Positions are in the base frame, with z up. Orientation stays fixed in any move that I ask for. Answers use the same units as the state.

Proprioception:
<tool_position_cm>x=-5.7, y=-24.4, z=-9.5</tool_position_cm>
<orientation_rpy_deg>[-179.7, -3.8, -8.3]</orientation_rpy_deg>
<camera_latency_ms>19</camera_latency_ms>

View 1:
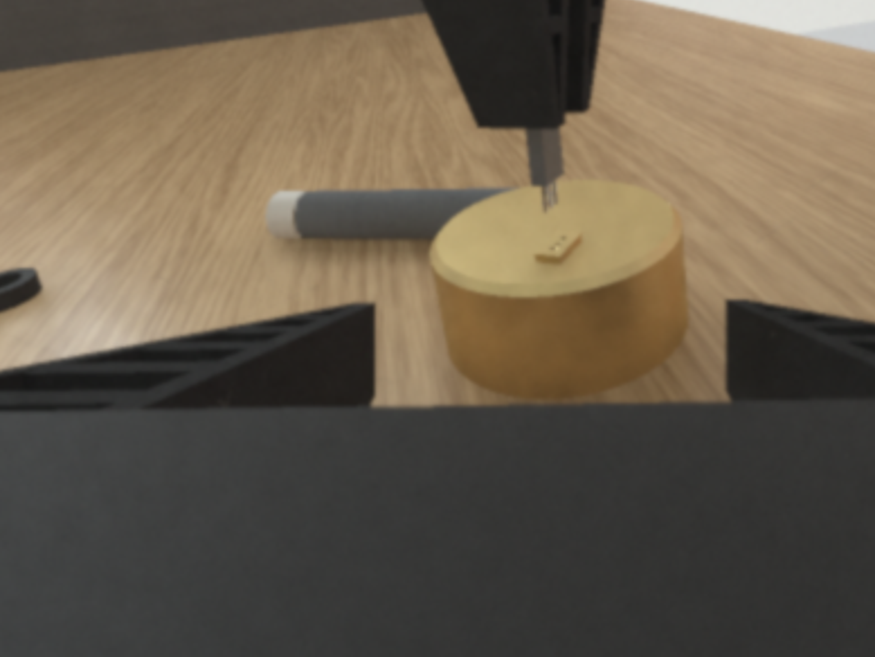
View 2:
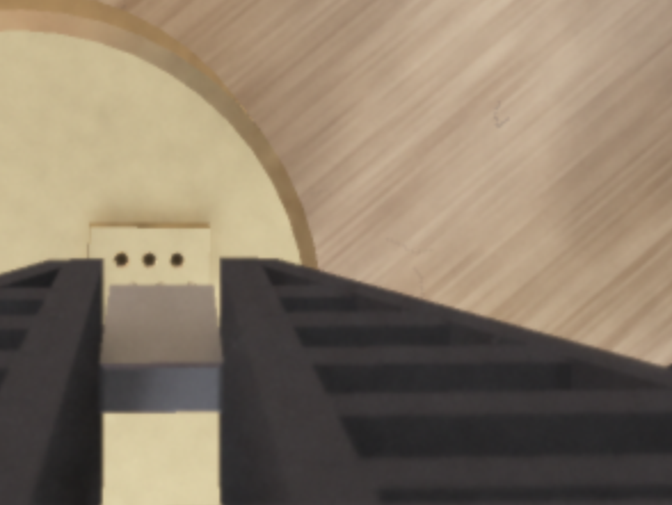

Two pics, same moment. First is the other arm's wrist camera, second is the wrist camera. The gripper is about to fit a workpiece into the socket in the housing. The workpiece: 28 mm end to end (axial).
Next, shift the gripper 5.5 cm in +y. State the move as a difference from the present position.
x=0.0, y=5.5, z=0.0
